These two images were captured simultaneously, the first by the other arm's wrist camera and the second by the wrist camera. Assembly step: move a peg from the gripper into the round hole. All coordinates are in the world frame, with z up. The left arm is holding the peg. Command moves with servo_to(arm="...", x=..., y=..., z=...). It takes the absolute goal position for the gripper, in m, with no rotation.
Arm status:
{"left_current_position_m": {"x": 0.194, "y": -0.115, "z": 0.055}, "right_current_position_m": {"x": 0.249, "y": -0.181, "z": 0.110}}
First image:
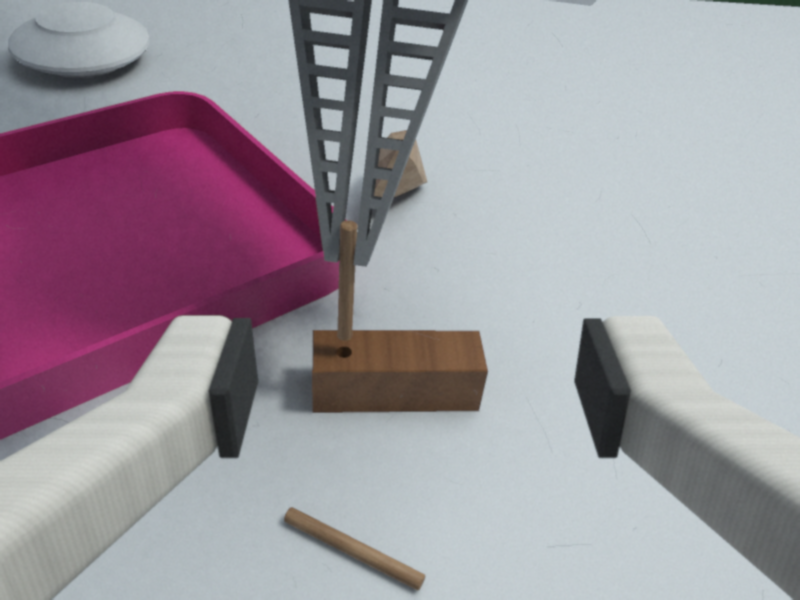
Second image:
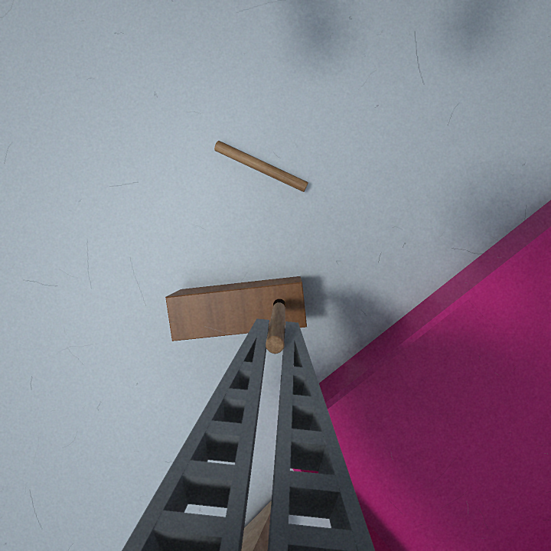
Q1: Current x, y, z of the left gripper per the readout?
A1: {"x": 0.194, "y": -0.115, "z": 0.055}
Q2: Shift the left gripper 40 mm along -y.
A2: servo_to(arm="left", x=0.194, y=-0.155, z=0.055)
